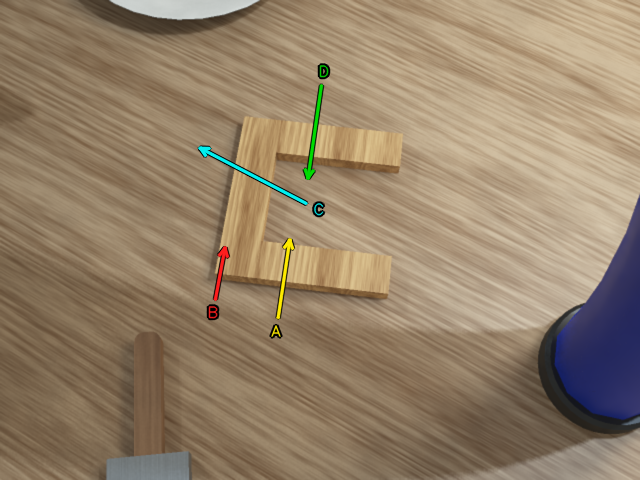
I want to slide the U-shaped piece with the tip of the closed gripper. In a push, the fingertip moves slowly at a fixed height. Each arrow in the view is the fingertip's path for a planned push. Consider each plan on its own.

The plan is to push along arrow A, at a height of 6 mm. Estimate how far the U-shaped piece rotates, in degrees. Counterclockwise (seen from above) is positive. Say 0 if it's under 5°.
0

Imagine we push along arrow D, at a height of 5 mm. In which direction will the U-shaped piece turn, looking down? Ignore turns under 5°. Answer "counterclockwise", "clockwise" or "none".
none

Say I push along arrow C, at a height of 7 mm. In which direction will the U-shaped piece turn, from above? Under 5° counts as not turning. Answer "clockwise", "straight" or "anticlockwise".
straight
